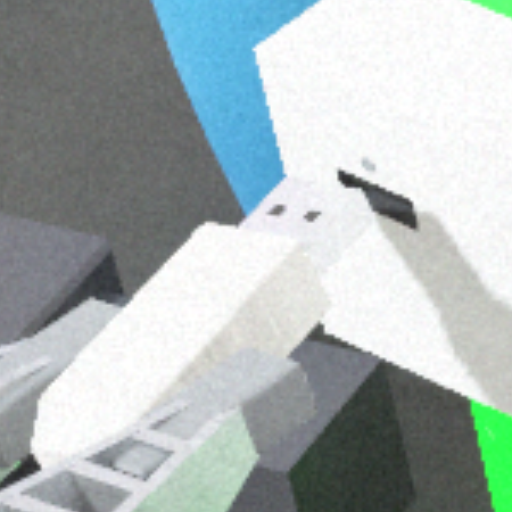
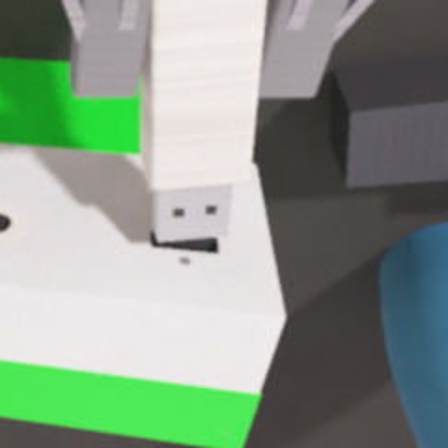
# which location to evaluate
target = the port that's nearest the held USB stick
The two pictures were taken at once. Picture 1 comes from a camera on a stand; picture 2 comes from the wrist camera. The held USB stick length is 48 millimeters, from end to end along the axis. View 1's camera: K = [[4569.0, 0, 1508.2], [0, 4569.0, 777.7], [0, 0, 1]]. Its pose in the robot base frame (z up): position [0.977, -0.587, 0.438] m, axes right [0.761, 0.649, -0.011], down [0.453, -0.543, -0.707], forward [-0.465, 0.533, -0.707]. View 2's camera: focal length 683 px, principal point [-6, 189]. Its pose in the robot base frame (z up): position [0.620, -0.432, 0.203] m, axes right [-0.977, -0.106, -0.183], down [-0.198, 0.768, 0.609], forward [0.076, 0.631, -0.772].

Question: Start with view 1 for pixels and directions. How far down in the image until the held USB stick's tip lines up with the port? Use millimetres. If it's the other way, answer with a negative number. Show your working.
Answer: Tip at [331, 196], port at [377, 199]
Gap along the axis ≈ 6.6 mm
Pushed straight in, it lands at [370, 167]
Its miss has a component of 29.6 px up in the image
Scale that way ≈ 8.76 px/mm
Offset = 29.6 / 8.76 = 3.4 mm
Answer: +3.4

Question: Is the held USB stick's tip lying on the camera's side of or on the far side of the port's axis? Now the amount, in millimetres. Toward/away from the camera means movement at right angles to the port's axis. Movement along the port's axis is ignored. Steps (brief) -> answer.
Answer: View 1: tip at [331, 196], port at [377, 199]
View 2: tip at [190, 232], port at [184, 242]
Let g be the gap along the axis, d the offset away from view 1's camera, and s the offset downward in view 1
s ≈ -3.4 mm
In view 1 it looks 4.0 mm out along the axis: 0.86 g + 0.51 d = 4.0
In view 2 it looks 0.6 mm across the axis (right is positive): 0.61 d - 0.79 s = 0.6
Solving: g = 6.7 mm, d = -3.4 mm
Answer: Camera's side, 3.4 mm

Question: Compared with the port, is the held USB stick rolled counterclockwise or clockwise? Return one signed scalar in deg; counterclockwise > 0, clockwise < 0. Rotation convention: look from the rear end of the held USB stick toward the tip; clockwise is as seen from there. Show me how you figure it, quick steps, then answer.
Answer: Across its tip, its midline runs from [323, 181] to [339, 211]
Matched to the port, that would run from [326, 182] to [336, 211]
So it's rolled about 11° counterclockwise
Answer: +11
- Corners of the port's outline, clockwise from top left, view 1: [335, 166], [412, 200], [419, 232], [342, 198]
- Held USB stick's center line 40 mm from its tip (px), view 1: [121, 424]
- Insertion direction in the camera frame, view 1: [0.54, -0.60, 0.59]
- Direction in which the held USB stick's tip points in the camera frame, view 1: [0.45, -0.71, 0.55]
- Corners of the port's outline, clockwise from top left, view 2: [150, 230], [218, 237], [219, 254], [150, 247]
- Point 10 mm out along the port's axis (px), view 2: [192, 199]
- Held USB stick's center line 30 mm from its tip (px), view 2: [197, 67]
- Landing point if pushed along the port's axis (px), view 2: [184, 259]
